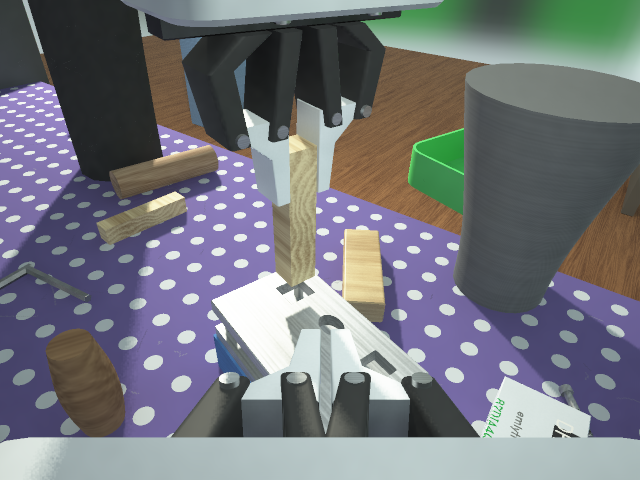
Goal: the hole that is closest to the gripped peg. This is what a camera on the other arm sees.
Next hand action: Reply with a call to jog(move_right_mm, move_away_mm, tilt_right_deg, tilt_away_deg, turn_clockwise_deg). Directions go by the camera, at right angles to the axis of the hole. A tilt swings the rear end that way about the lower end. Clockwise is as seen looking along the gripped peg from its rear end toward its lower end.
jog(-0.1, 0.1, 0, 0, 0)
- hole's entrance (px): (295, 290)
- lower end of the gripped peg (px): (295, 273)
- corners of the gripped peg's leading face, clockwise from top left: (275, 271), (298, 261), (315, 275), (291, 287)
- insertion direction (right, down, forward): [-0.03, 0.81, 0.59]
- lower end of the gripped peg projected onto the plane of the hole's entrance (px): (295, 290)
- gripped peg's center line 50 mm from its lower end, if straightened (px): (294, 179)
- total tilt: 1°
